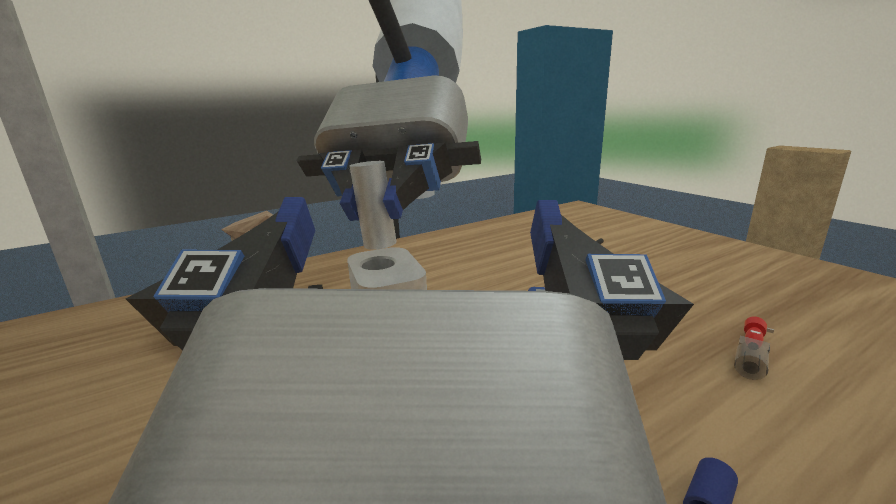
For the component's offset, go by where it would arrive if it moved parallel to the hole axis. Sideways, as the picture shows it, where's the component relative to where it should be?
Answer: Too far right
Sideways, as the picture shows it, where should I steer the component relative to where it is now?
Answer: Further left
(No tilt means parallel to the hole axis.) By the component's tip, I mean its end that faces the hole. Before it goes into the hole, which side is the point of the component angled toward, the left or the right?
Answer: It's angled toward the right.
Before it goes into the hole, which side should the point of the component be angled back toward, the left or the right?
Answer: It should be angled back toward the left.
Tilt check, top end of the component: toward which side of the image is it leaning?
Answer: Left
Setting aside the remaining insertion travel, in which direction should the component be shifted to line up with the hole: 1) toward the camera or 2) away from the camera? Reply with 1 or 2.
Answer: 1
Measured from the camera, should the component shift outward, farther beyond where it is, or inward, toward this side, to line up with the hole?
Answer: Inward
